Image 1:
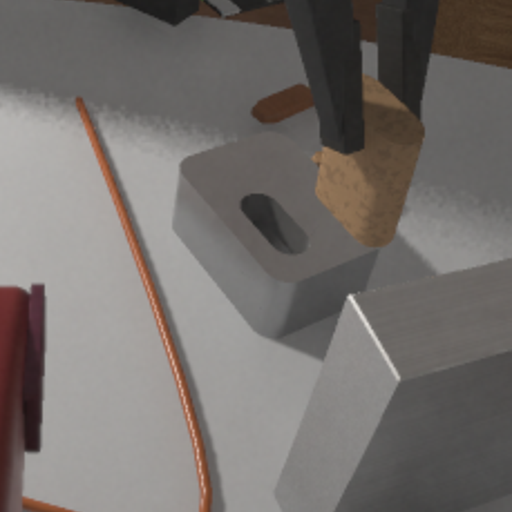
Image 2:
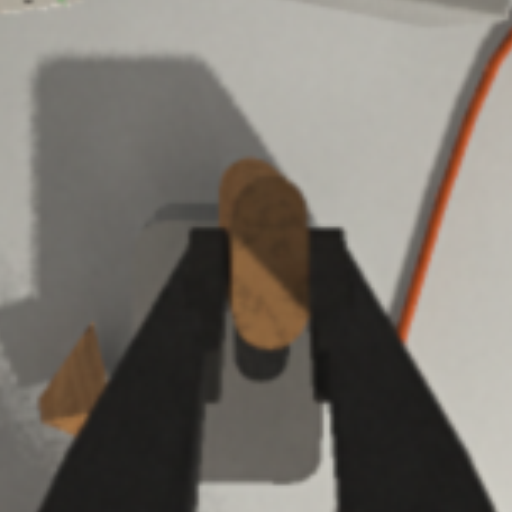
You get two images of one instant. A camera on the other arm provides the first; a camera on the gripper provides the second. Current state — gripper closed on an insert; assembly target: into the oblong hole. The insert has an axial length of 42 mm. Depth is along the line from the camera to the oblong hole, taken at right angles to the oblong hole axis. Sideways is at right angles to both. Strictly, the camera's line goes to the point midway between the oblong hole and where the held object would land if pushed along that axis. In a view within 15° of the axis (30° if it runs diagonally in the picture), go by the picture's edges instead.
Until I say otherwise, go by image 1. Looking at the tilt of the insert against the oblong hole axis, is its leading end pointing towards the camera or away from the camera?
Away

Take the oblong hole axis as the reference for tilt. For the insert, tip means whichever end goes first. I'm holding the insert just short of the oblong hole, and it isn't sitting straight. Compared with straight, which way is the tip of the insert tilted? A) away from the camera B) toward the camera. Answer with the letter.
A

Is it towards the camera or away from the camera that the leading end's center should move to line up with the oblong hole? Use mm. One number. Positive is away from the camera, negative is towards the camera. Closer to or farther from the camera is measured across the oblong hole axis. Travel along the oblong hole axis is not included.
18.3

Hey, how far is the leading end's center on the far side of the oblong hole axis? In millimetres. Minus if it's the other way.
-18.3

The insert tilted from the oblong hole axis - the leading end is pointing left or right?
Right

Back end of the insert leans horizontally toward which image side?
Left

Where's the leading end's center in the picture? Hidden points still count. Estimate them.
(354, 210)

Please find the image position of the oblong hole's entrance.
(274, 223)

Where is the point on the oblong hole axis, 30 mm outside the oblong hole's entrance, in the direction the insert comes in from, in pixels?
(290, 156)

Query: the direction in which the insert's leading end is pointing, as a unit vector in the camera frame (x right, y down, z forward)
[0.05, 0.60, 0.80]

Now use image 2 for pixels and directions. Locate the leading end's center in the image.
(250, 227)

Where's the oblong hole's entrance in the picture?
(261, 321)

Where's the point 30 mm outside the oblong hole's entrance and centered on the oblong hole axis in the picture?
(260, 358)

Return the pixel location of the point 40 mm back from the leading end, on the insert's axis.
(269, 260)

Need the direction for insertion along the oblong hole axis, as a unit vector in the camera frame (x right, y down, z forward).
[0.00, -0.05, 1.00]

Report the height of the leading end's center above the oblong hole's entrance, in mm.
31.1 mm

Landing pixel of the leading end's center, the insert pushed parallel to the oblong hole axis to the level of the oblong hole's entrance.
(252, 204)

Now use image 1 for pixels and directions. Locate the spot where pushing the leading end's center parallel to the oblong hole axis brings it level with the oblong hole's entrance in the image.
(332, 279)

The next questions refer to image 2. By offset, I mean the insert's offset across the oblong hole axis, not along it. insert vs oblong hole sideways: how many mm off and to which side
2.3 mm, left

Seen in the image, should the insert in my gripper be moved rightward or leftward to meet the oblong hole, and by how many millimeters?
Rightward, 2.3 mm

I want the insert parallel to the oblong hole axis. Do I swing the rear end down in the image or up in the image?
Down
